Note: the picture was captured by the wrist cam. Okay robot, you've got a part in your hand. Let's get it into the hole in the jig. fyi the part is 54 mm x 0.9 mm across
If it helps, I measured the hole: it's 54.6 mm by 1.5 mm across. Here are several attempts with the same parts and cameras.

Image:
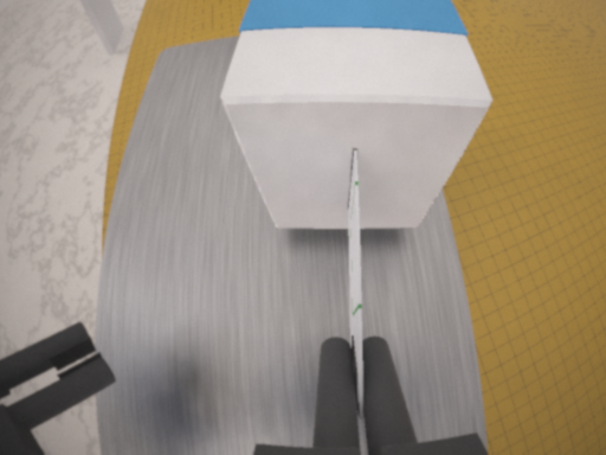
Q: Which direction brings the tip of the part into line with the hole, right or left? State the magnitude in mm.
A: 0 mm
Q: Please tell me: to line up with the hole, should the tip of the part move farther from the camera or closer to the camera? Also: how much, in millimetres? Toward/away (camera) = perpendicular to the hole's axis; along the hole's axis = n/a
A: 0 mm
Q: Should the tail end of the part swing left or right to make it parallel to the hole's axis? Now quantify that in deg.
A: 0°
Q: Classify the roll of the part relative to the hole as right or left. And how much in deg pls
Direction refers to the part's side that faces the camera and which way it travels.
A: 0°
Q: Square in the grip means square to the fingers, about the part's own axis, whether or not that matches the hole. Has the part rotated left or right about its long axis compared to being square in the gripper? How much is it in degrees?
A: 0°
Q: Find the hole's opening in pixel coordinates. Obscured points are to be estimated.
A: [351, 184]
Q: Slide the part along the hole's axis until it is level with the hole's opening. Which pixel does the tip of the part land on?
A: [351, 184]
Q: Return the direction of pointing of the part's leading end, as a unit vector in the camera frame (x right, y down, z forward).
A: [0.00, -0.86, 0.50]
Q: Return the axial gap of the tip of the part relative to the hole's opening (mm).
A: 1 mm

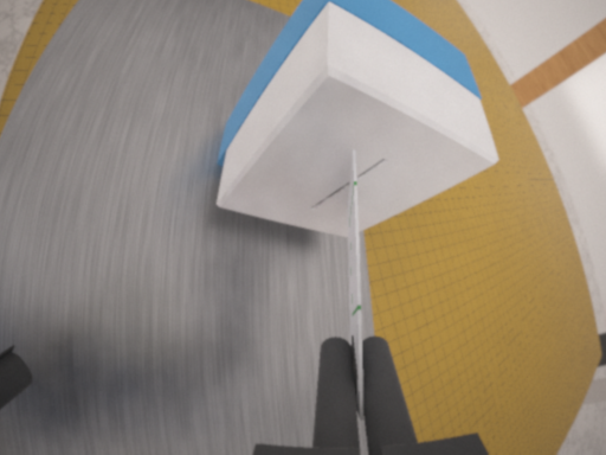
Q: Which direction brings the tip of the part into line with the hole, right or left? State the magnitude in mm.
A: Left, 3 mm
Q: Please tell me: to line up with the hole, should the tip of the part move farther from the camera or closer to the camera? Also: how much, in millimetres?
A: Farther, 4 mm
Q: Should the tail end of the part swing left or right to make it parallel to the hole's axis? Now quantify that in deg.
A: 0°
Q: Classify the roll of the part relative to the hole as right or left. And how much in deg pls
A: Left, 33°
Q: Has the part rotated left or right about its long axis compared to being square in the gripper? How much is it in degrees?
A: 0°
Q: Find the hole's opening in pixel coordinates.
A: [343, 187]
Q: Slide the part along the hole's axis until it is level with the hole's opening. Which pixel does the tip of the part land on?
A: [350, 183]
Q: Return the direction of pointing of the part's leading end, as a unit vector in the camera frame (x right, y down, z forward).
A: [-0.01, -0.87, 0.49]
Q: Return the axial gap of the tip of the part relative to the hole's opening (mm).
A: 1 mm

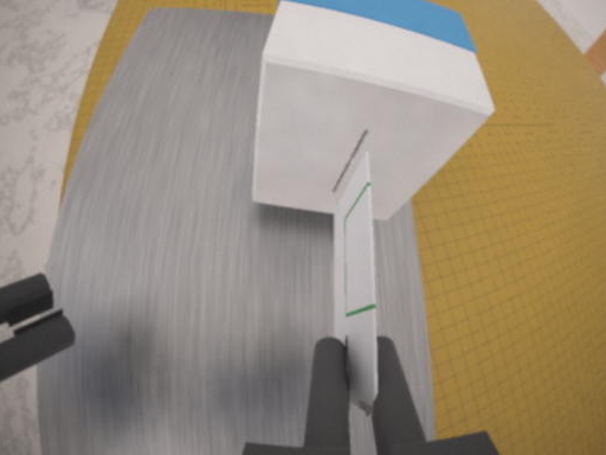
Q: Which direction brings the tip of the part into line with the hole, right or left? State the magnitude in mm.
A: Left, 1 mm
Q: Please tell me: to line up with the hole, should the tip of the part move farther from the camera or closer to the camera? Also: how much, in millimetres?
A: Farther, 3 mm
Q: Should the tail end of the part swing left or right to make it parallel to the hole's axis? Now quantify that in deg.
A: Left, 2°
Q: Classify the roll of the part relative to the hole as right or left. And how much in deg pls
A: Left, 2°
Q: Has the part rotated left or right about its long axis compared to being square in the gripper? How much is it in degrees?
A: Right, 12°
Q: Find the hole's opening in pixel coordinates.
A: [347, 166]
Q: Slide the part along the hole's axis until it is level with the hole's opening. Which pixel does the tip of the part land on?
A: [349, 163]
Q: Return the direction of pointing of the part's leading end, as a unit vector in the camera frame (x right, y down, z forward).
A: [0.00, -0.86, 0.50]
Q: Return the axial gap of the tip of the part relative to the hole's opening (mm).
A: 11 mm
